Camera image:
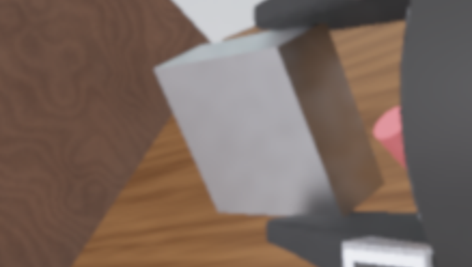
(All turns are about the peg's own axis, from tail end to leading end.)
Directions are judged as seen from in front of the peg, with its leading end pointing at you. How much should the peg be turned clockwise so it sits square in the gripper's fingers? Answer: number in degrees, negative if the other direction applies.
-24

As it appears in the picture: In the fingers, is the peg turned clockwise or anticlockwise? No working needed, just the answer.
Anticlockwise

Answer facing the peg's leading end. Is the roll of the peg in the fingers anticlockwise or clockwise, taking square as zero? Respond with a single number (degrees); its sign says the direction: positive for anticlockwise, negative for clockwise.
-24

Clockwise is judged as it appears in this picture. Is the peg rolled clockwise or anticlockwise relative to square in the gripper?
Anticlockwise
